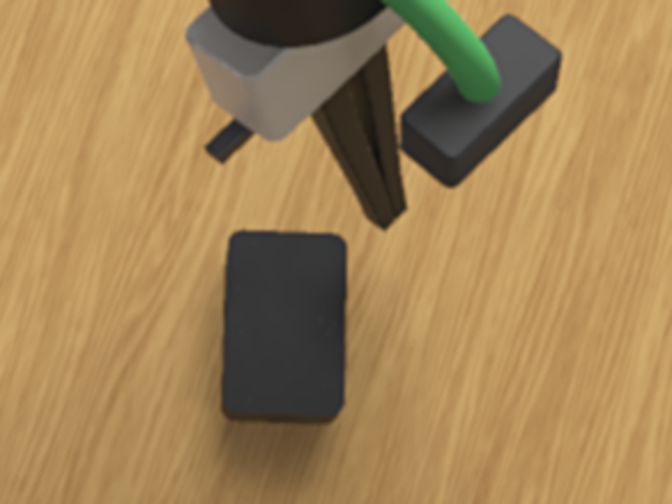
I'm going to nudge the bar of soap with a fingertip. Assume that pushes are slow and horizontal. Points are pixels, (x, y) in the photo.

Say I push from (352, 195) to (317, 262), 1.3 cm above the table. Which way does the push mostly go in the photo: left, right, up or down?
down

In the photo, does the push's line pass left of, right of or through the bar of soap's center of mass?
Through it

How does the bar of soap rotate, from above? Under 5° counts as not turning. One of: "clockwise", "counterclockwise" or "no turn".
no turn
